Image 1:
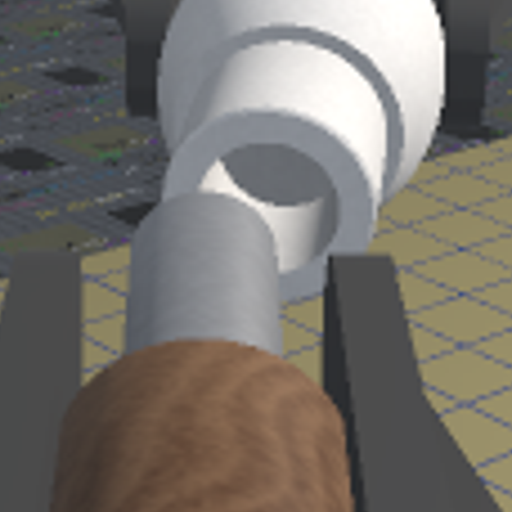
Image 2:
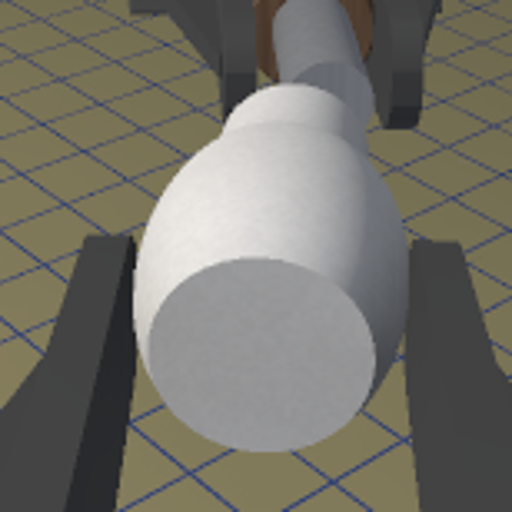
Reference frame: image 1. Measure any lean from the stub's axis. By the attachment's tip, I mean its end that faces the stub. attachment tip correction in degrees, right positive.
7.6
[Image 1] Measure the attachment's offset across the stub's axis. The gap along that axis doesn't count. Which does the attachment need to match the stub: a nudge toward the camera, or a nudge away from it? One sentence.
It needs a nudge toward the camera.
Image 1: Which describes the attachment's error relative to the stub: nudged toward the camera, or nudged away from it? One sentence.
It's nudged away from the camera.
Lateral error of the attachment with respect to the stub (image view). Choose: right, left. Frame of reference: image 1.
Right
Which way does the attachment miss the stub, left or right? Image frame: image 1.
right
